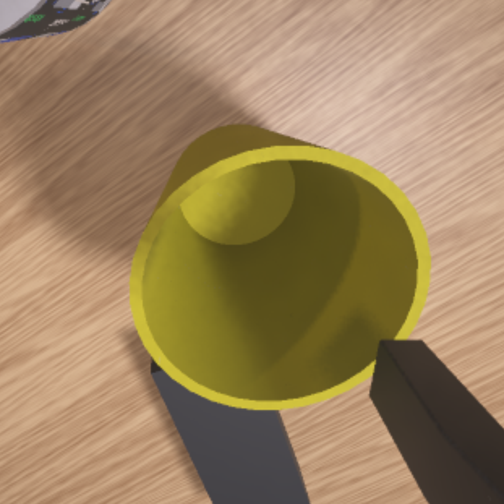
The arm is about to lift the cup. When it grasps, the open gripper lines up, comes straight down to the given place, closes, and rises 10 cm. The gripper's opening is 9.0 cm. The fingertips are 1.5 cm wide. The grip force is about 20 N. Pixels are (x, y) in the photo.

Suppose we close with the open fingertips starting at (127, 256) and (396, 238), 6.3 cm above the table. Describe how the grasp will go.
It's held firmly, and lifts cleanly.
